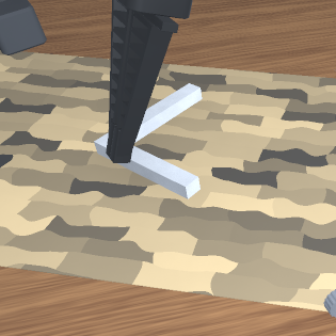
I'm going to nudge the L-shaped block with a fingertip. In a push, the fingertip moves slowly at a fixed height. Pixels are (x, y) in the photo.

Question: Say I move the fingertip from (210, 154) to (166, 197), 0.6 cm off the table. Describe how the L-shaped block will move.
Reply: It slides, and turns clockwise by about 20° (seen from above).
